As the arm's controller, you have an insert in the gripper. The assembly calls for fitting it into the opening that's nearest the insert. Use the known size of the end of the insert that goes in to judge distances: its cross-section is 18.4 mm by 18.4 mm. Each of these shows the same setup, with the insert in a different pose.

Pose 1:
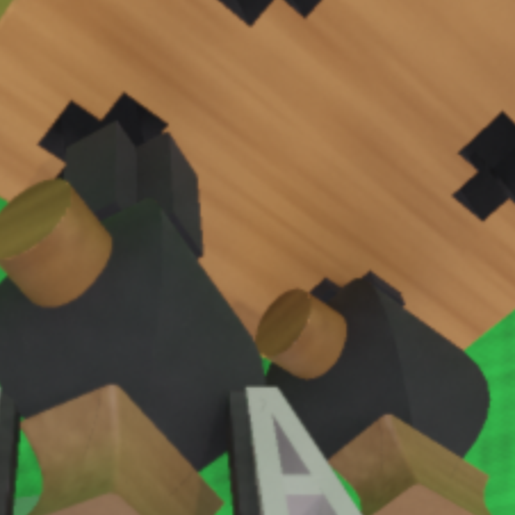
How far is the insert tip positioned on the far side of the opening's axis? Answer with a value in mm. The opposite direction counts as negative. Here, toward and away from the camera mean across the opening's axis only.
0.8
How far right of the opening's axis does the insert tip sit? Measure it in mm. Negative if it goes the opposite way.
2.3
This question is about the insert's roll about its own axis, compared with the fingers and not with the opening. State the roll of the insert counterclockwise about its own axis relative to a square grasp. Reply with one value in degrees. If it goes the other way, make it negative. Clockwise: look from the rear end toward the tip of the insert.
32
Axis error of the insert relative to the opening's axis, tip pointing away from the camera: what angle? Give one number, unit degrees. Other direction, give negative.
-5
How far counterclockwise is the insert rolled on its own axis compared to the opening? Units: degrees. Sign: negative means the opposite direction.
-20

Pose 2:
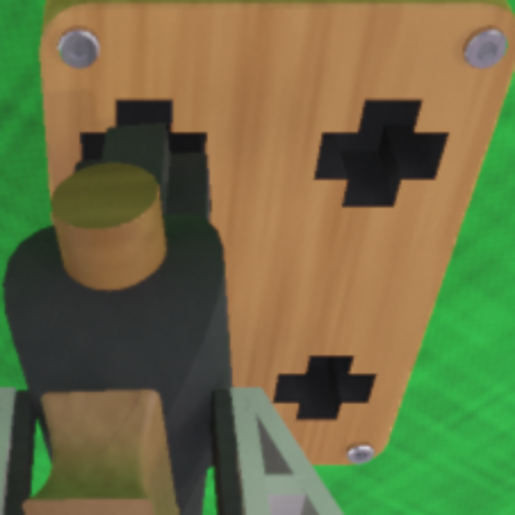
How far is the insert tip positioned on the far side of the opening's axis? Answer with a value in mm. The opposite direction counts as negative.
-2.9
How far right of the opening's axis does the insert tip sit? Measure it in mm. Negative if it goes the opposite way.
0.1
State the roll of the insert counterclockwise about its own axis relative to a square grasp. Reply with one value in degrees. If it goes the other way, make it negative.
8
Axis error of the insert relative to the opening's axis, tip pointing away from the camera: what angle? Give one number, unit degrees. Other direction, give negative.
0
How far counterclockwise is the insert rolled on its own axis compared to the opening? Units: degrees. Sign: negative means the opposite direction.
8

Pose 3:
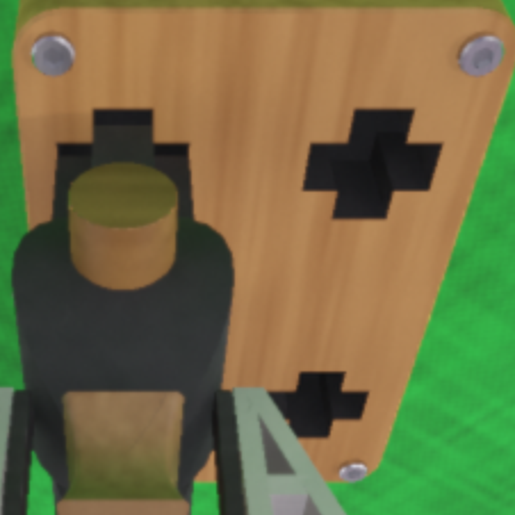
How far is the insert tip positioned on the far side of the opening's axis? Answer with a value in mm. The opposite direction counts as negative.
0.0
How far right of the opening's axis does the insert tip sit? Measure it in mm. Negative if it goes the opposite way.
0.0
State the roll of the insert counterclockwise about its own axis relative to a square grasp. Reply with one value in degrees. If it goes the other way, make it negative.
0
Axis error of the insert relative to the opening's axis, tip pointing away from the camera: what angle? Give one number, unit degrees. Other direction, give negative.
0
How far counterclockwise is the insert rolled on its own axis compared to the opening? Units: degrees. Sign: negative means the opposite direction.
0

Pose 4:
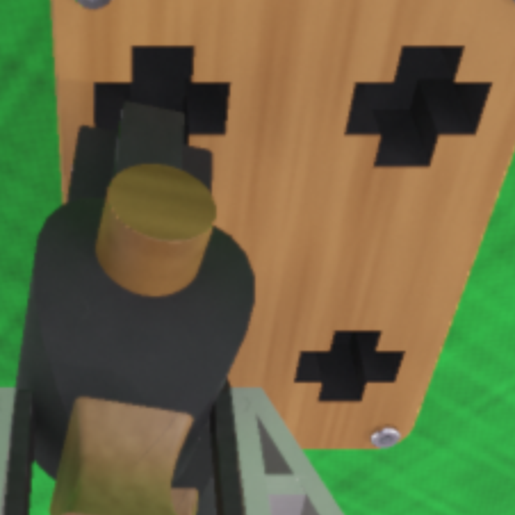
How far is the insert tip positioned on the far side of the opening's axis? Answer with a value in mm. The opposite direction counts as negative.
3.9
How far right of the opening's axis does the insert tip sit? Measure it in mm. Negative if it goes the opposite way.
-3.0
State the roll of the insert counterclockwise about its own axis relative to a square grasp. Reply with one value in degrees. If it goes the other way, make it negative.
-10
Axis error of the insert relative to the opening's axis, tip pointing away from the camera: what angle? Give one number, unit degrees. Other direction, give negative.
-5
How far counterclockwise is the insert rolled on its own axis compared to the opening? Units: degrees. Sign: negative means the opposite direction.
-10

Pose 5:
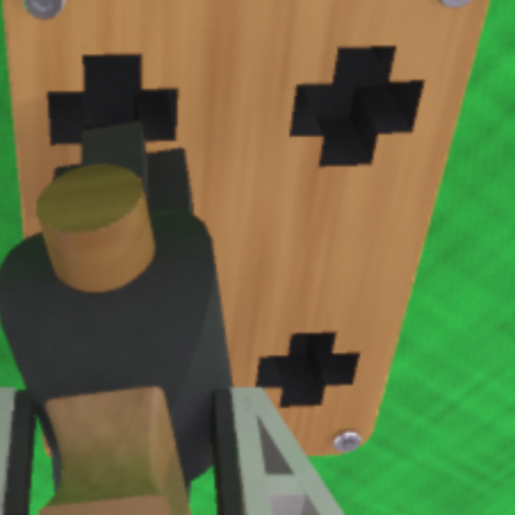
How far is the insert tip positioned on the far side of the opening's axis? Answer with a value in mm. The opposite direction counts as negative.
4.6
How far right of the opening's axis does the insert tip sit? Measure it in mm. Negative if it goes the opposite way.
0.5
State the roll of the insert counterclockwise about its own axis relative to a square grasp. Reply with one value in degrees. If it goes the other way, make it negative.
11
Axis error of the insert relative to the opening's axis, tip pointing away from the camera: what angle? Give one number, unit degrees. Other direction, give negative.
-4
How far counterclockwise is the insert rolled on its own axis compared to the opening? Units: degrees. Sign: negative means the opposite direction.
11

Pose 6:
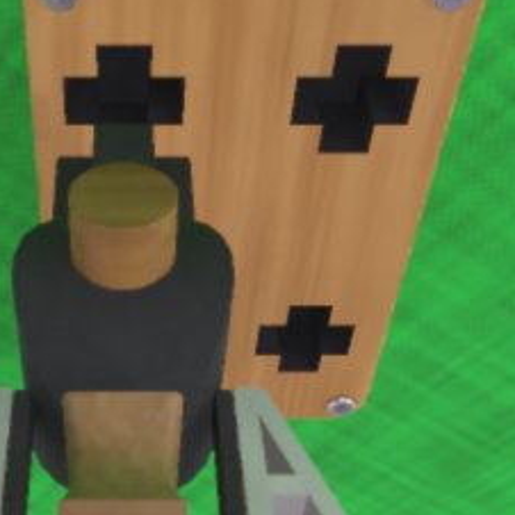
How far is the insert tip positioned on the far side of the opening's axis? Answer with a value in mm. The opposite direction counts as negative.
-0.1
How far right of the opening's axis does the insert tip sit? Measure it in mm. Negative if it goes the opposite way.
-0.1
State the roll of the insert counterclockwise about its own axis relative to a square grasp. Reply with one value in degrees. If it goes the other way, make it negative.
0
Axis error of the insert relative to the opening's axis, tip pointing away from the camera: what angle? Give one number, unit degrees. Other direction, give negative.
0
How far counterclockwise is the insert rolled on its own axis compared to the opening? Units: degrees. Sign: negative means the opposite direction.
0

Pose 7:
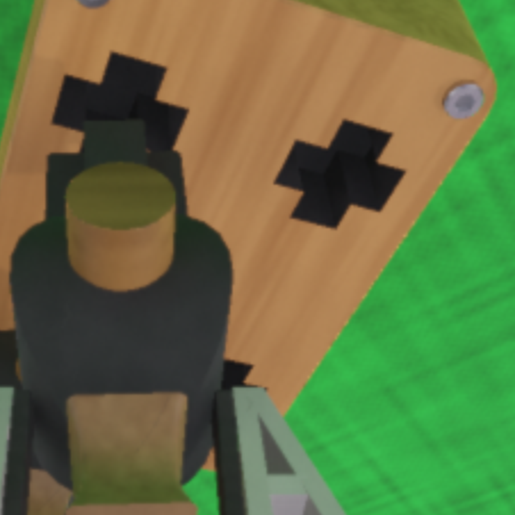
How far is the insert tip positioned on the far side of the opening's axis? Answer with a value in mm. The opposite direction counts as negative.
2.4
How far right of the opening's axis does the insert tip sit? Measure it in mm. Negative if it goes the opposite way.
-0.8
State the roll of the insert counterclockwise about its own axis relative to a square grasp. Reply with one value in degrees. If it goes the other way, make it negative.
0
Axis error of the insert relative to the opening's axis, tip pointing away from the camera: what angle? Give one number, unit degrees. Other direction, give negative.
-1
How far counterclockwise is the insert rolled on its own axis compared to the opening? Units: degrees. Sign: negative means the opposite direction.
17

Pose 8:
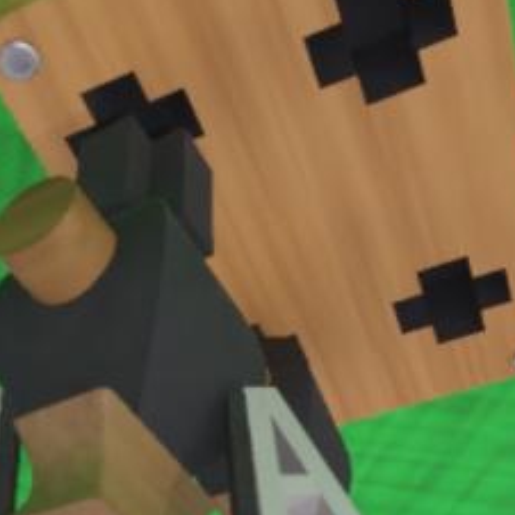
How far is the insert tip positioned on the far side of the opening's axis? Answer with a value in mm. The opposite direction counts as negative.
1.6
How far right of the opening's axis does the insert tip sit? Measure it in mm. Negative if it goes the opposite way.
0.9
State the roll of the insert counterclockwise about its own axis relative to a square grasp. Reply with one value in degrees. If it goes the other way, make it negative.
32
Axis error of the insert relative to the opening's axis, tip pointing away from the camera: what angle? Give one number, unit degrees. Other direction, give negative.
-1
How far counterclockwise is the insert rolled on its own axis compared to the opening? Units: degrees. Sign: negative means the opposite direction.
7
